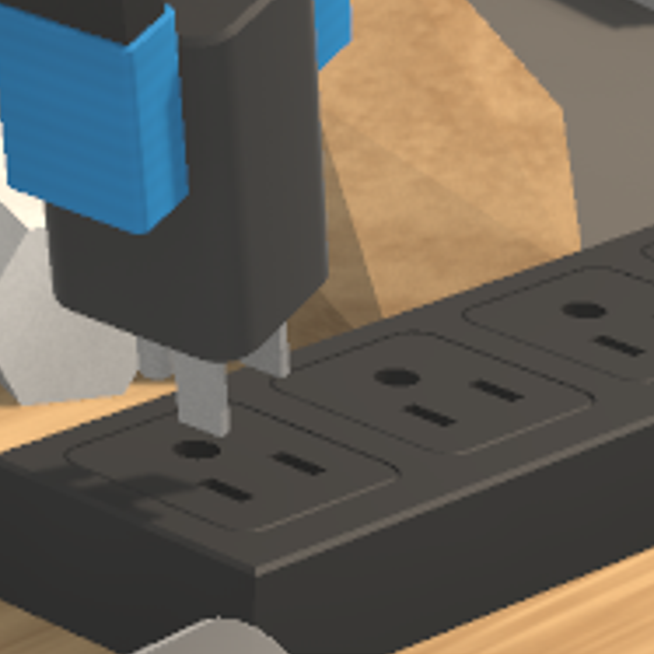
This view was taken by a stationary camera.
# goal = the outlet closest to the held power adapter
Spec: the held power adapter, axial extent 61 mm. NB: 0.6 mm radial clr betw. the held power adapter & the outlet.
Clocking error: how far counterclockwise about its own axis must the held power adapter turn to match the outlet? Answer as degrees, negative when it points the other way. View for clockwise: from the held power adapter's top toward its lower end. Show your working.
Across its lower end, its midline runs from x=142, y=363 to x=256, y=406
Matched to the outlet, that would run from x=149, y=357 to x=249, y=412
So it's rolled about 9° counterclockwise
Answer: -9

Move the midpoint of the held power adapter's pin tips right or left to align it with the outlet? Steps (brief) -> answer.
Lower end at x=199, y=385, outlet at x=231, y=463
Gap along the axis ≈ 12.4 mm
Pushed straight in, it lands at x=193, y=479
Its miss has a component of 36.5 px left
Scale that way ≈ 8.27 px/mm
Offset = 36.5 / 8.27 = 4.4 mm
Answer: right

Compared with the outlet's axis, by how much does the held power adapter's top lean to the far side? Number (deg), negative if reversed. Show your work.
If it were straight, the held power adapter would be seen about 68° from end-on
It's seen about 51° from end-on
Its top leans 68 - 51 = 17° to the near side, so its lower end points to the far side
Answer: -17

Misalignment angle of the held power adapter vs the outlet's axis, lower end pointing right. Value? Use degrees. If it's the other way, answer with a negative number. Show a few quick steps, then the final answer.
Lower end at x=199, y=385
20 mm back along its center line: x=188, y=253
If it were straight, that would be at x=207, y=228
The difference has a component of 17.5 px left
At about 8.52 px/mm, that's 17.5 / 8.52 = 2.1 mm
Its top leans asin(2.1 / 20) = 6° that way, so its lower end points right
Answer: 6

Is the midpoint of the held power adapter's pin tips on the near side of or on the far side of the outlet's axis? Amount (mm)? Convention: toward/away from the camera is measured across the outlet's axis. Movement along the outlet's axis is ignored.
near side, 5.6 mm

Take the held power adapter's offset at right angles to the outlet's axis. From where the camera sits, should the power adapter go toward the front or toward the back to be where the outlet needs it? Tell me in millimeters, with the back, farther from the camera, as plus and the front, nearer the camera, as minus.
+5.6 mm

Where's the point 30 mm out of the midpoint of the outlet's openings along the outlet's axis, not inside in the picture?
x=244, y=232
